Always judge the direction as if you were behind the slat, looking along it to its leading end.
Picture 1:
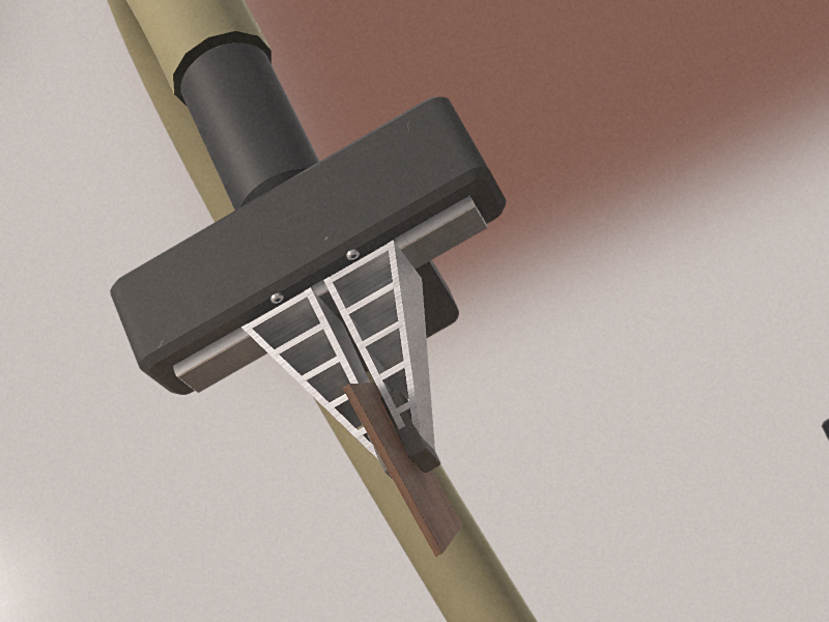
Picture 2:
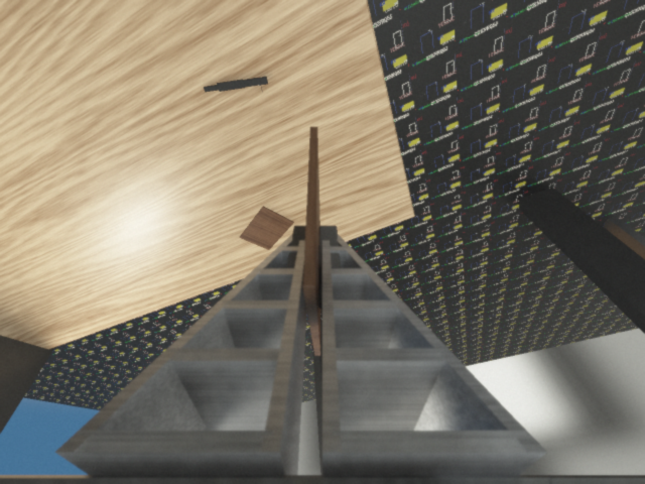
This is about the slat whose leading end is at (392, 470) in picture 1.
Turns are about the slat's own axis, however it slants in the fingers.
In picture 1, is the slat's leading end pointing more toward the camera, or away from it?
Toward
